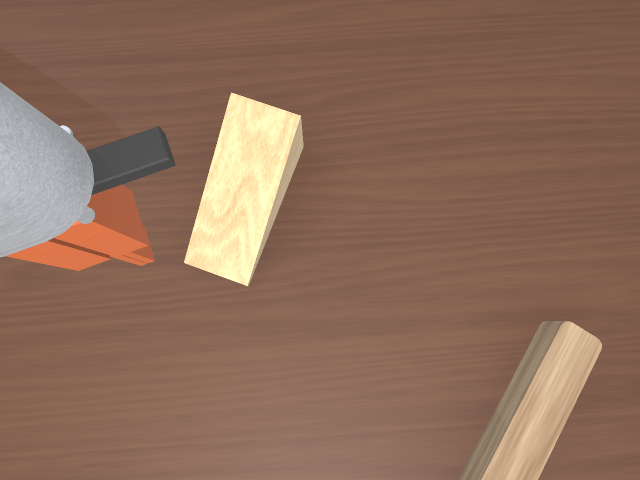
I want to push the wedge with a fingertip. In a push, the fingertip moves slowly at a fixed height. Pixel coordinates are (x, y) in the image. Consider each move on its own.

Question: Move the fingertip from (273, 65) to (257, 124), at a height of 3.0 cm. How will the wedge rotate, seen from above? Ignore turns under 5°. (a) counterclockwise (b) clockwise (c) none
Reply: c

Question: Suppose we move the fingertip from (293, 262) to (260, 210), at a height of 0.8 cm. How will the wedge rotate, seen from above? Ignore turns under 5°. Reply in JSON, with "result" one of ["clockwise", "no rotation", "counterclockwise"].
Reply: {"result": "clockwise"}

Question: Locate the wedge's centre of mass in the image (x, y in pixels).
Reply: (250, 176)

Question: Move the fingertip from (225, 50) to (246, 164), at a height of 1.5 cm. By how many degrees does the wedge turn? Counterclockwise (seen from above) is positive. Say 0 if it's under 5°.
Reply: 0
